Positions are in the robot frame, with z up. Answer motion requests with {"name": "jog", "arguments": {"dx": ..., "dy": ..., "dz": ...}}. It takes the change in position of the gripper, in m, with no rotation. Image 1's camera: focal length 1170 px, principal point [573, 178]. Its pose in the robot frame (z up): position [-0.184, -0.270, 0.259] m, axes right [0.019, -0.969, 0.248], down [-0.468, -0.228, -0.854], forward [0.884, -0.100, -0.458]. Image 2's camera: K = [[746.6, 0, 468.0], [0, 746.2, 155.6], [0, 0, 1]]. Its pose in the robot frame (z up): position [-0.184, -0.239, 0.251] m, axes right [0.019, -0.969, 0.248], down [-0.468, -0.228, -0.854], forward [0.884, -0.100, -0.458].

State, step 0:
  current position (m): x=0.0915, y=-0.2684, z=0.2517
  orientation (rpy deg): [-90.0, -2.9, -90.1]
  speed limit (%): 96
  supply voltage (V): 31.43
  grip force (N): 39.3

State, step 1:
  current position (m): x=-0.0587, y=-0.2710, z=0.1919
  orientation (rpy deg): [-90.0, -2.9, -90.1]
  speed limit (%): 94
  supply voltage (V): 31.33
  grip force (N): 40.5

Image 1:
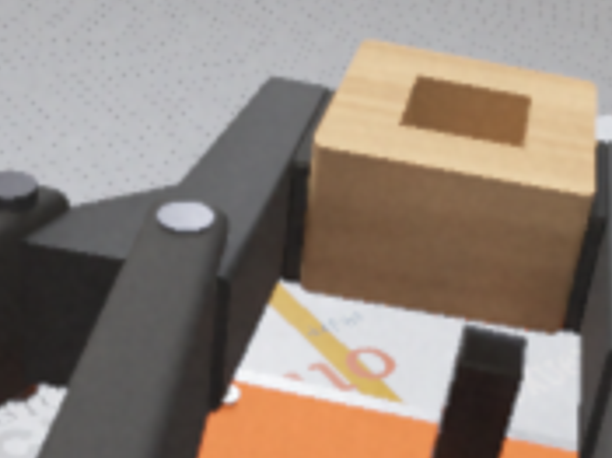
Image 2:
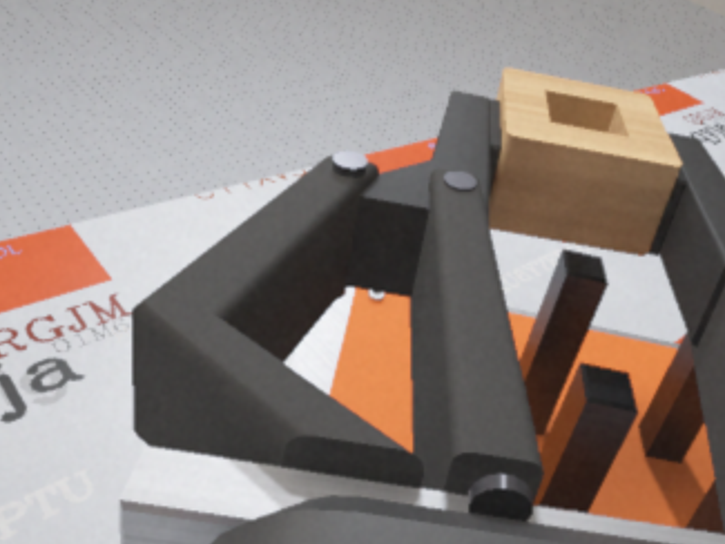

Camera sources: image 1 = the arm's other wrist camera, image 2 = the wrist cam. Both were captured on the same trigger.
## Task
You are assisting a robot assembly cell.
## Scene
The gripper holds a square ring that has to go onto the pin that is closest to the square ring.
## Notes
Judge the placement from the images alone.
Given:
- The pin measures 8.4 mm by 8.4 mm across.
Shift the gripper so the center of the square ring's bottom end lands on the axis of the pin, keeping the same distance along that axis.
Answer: {"name": "jog", "arguments": {"dx": -0.0026, "dy": -0.0086, "dz": 0.0000}}
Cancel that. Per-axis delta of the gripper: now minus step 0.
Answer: x=-0.1502, y=-0.0026, z=-0.0598
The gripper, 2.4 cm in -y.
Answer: {"name": "jog", "arguments": {"dx": 0.0000, "dy": -0.0240, "dz": 0.0000}}
